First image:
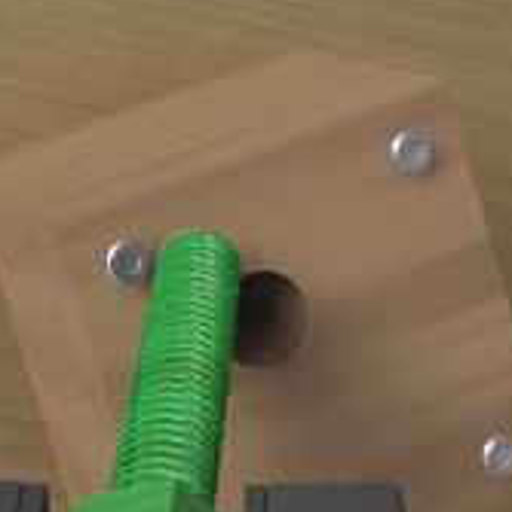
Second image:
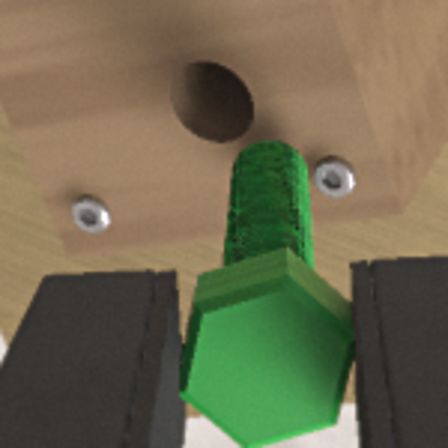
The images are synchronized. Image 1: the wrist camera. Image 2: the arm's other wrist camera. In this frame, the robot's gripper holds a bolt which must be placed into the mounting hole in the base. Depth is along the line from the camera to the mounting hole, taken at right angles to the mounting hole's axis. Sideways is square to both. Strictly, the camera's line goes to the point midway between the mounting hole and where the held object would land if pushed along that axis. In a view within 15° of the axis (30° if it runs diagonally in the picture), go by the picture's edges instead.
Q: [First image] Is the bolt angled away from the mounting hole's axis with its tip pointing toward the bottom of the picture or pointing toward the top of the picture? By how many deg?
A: 24° up

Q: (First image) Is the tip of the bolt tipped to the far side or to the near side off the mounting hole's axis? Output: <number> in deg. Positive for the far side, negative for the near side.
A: 10

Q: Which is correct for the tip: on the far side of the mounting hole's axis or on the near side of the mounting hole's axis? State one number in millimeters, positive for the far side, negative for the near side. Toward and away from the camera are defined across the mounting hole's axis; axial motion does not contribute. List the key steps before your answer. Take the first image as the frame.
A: The first image: tip at (199, 266), mounting hole at (261, 318)
The second image: tip at (269, 176), mounting hole at (211, 102)
Let g be the gap along the axis, d the offset away from the first image's camera, and s the offset downward in the first image
s ≈ -1.3 mm
In the first image it looks -7.3 mm out along the axis: 0.38 g + 0.93 d + 0.01 s = -7.3
In the second image it looks 1.9 mm out along the axis: 0.59 g + 0.08 d - 0.8 s = 1.9
Solving: g = 2.7 mm, d = -8.9 mm
Answer: -8.9

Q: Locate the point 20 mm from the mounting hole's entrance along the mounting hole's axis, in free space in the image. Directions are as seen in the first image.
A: (338, 364)

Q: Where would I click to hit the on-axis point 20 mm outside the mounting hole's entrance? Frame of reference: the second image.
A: (131, 201)

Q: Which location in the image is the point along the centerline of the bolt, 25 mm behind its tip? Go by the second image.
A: (268, 249)

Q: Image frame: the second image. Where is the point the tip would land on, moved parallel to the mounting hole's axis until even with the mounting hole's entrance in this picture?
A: (279, 162)

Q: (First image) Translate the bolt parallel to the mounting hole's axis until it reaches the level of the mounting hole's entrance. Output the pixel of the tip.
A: (189, 260)

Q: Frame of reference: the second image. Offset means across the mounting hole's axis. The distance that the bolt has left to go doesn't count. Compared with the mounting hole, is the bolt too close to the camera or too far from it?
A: Too far

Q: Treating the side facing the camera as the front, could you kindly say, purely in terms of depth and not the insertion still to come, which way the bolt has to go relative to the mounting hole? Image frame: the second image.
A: Toward the front
